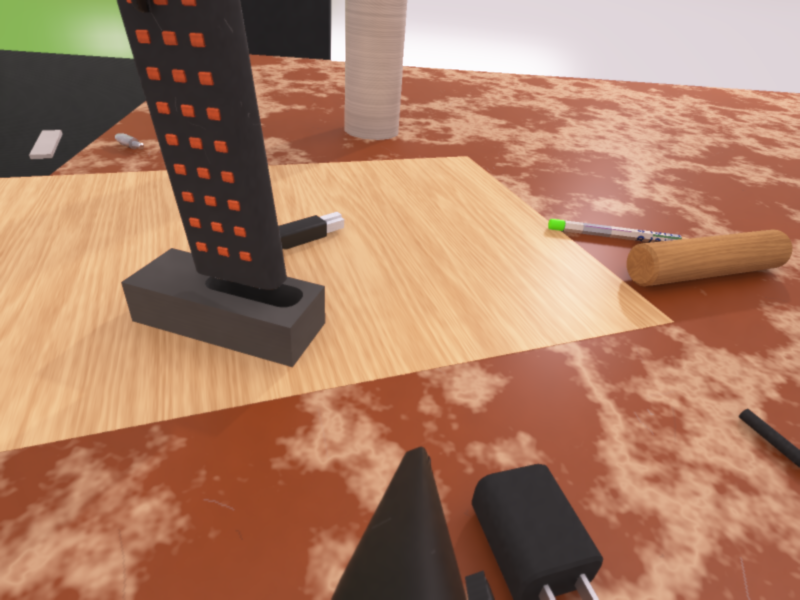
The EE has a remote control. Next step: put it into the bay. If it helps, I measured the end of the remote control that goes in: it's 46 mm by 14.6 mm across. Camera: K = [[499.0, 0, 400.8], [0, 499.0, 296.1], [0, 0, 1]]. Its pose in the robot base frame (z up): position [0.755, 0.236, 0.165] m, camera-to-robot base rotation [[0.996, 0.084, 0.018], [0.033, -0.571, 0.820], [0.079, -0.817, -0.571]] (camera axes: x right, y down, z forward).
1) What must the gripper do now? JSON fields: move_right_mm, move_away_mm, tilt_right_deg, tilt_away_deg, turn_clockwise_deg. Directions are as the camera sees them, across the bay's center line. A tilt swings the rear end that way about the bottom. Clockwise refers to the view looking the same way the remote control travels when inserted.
{"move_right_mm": 5.0, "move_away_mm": 2.1, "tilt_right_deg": 5, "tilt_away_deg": -1, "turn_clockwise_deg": -4}

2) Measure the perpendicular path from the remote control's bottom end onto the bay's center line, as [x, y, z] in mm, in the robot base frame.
[4.0, 3.6, 0.0]

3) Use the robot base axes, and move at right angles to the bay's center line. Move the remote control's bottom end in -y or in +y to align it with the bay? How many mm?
+y, 3.6 mm

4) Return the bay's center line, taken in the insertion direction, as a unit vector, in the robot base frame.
[0.00, 0.00, -1.00]

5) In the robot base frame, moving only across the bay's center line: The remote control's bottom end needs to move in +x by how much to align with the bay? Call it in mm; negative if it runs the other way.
4.0
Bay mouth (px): (254, 288)
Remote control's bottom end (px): (241, 275)
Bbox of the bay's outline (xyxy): [205, 270, 303, 307]
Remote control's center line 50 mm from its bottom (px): (217, 173)
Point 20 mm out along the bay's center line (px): (250, 252)
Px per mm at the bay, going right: 2.1
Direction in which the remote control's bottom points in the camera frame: [0.01, 0.81, 0.59]
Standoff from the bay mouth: 9.6 mm
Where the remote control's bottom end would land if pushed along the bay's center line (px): (243, 291)
